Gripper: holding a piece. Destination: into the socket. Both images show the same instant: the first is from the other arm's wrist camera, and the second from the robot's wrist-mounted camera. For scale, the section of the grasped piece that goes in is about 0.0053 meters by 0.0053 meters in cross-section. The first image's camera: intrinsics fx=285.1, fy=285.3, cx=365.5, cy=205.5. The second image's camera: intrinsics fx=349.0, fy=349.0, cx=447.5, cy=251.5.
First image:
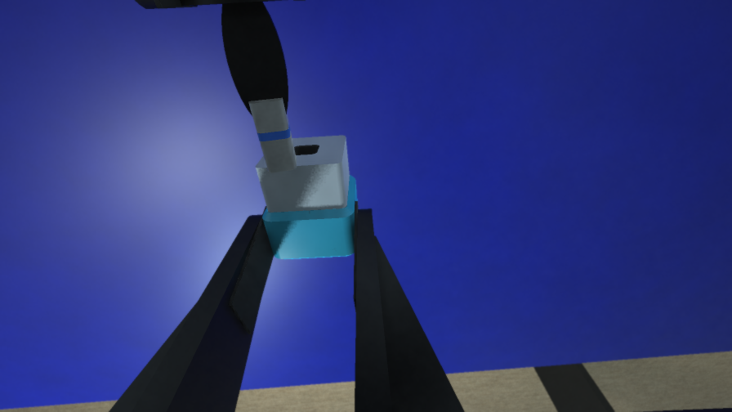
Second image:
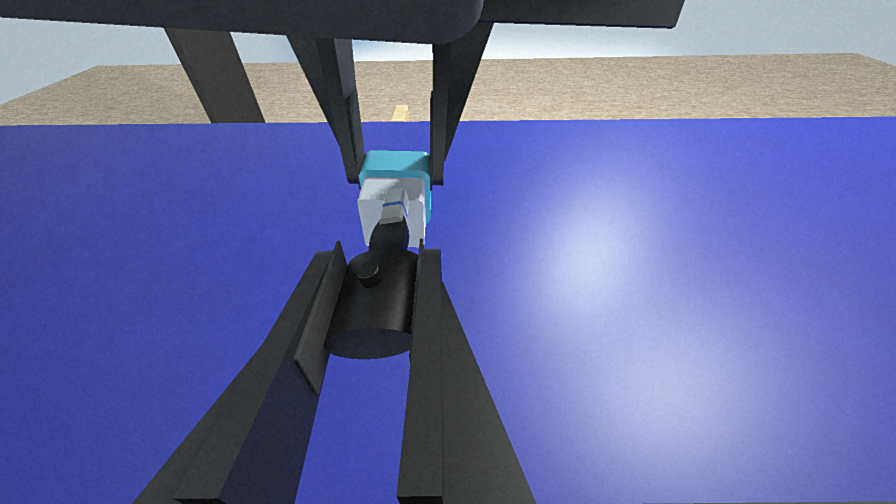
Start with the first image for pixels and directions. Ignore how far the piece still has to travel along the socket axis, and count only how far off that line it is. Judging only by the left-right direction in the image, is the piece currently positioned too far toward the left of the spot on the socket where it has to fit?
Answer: Yes
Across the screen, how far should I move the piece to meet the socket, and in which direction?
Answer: 5.0 mm to the right
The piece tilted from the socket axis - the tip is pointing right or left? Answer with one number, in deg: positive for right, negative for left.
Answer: 1
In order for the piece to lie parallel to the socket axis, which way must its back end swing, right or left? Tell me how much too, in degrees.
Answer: 1° right
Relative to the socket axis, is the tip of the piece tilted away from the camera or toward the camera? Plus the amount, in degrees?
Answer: 4° away
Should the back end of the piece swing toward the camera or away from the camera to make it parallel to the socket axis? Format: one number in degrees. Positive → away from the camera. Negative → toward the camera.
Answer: 4
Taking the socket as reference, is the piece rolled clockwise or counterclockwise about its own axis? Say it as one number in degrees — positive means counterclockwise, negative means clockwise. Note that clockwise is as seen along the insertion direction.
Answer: 12
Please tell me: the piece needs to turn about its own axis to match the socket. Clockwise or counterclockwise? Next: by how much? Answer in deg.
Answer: 12° clockwise
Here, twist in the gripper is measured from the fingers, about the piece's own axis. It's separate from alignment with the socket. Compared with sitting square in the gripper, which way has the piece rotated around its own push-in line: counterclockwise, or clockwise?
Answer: It has rotated counterclockwise, by 8 degrees.
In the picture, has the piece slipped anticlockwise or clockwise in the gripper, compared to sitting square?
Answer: anticlockwise
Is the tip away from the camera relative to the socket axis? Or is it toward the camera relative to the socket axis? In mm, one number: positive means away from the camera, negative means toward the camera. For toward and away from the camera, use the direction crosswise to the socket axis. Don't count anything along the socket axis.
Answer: -9.5
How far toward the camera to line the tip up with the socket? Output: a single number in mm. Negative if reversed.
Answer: -9.5
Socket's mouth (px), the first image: (305, 149)
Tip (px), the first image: (282, 165)
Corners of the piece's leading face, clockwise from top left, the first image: (269, 161), (296, 157), (297, 169), (267, 173)
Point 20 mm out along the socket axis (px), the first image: (286, 47)
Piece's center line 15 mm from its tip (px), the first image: (262, 81)
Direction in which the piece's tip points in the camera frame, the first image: [0.05, 0.81, 0.59]
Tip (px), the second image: (397, 197)
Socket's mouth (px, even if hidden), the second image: (392, 224)
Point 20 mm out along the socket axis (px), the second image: (384, 279)
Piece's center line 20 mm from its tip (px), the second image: (388, 247)
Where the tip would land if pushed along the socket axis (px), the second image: (398, 194)
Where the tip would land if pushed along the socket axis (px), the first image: (283, 170)
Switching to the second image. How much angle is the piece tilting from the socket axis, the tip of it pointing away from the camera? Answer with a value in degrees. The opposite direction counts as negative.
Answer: 4
